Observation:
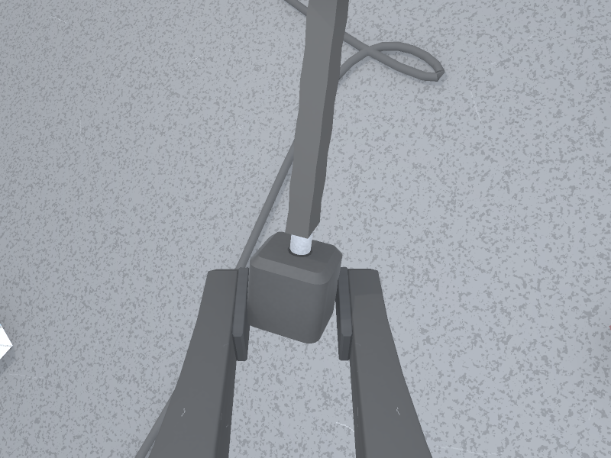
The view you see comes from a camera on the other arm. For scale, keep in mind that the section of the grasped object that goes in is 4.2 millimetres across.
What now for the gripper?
It's lined up and straight, so slide it straight in.
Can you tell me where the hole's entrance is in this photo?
[299, 250]
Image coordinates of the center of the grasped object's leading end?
[300, 249]
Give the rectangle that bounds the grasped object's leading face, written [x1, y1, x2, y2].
[289, 244, 310, 255]
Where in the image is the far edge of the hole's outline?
[300, 244]
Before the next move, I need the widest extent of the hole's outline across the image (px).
24 px
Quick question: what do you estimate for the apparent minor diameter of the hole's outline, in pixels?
12 px
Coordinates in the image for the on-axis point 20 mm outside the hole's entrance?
[310, 157]
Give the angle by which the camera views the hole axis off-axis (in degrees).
59°
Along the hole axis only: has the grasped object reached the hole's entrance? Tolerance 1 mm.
Yes
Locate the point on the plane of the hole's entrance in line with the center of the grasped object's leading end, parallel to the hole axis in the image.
[300, 250]
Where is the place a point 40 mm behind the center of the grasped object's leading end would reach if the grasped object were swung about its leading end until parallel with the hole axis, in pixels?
[324, 41]
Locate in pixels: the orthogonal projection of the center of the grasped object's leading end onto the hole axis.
[300, 249]
